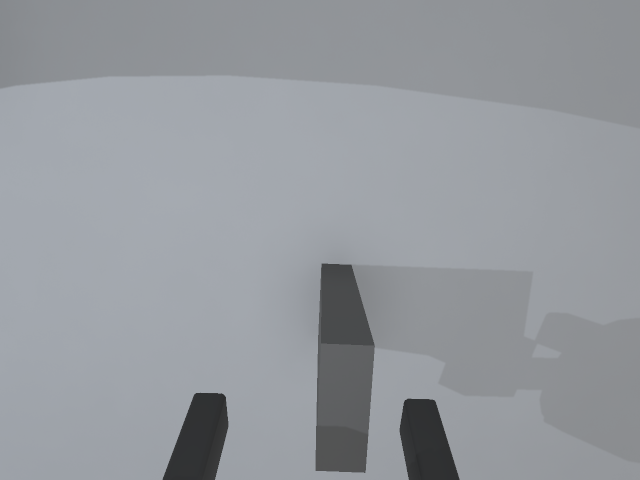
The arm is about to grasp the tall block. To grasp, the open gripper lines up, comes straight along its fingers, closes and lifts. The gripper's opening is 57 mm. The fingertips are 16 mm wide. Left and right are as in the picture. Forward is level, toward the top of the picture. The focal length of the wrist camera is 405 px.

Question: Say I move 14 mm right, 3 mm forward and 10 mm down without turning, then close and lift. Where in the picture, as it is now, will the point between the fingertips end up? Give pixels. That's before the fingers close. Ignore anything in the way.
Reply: (354, 385)

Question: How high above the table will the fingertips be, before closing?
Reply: 83 mm

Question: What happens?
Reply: It's held firmly, and lifts cleanly.
